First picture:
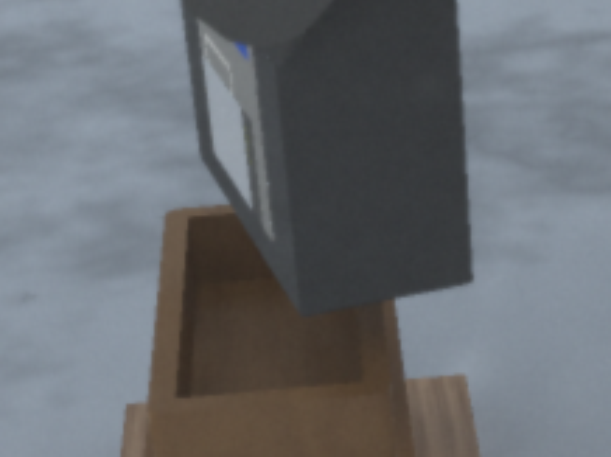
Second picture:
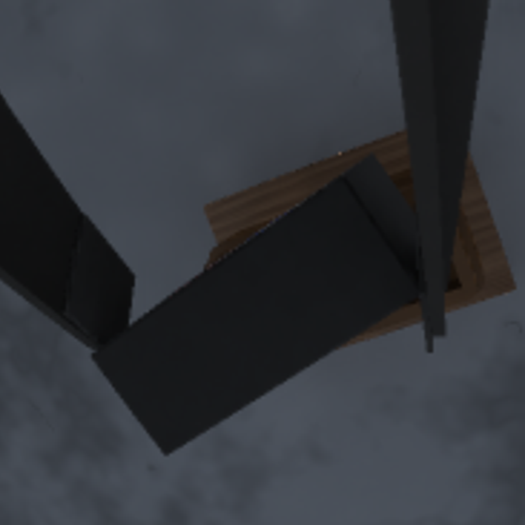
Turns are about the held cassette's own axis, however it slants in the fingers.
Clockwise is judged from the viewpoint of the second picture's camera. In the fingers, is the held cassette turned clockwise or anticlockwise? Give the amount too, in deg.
30.2° anticlockwise

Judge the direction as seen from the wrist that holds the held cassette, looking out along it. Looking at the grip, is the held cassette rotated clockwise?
No

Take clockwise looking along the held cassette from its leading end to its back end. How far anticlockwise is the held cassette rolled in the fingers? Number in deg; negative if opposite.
-30.2

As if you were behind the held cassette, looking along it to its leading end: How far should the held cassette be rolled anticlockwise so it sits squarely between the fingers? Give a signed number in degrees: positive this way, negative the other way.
-30.2
